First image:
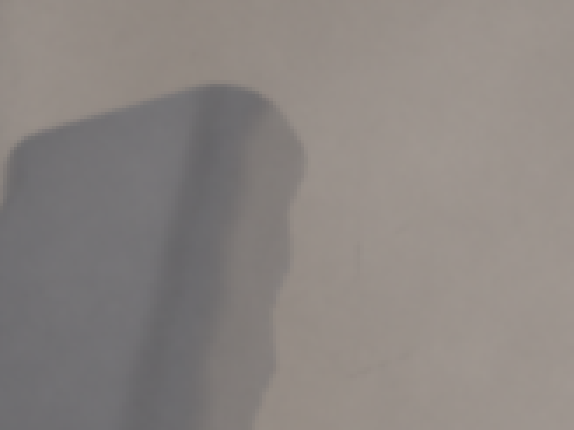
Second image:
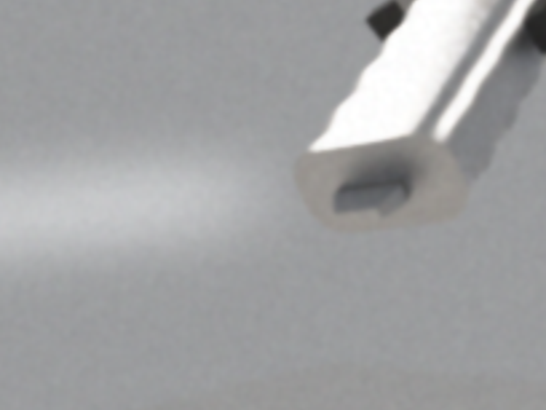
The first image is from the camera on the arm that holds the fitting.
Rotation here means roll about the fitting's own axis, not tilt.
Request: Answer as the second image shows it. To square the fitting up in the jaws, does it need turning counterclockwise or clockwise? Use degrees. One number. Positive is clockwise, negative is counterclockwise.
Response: -17
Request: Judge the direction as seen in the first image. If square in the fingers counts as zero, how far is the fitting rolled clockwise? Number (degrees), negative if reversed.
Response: -17
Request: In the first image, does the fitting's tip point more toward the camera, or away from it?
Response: Away
